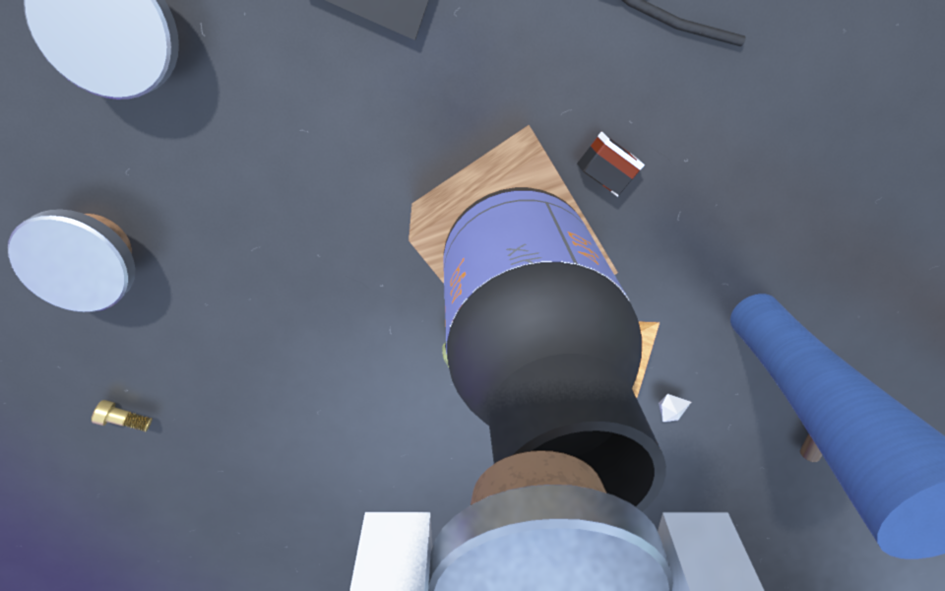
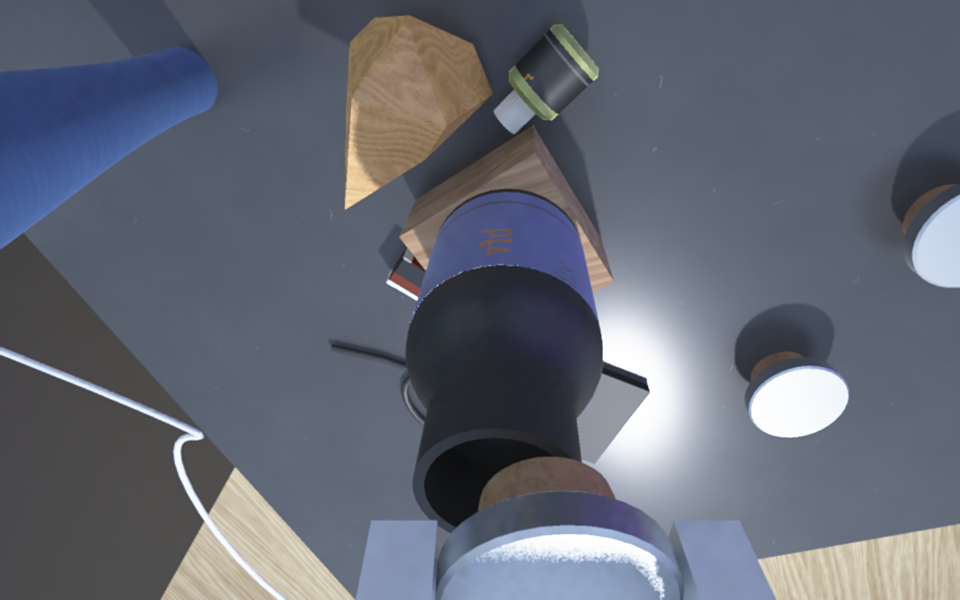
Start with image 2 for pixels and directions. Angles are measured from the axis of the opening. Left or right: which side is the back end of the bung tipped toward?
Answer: Right
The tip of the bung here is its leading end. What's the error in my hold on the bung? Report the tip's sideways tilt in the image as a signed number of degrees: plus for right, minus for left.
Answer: -3.6°
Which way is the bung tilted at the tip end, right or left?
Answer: Left
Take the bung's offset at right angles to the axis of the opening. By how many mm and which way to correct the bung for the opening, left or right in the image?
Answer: 10.5 mm left
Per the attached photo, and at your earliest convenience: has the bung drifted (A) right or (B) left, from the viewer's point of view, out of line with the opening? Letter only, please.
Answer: A
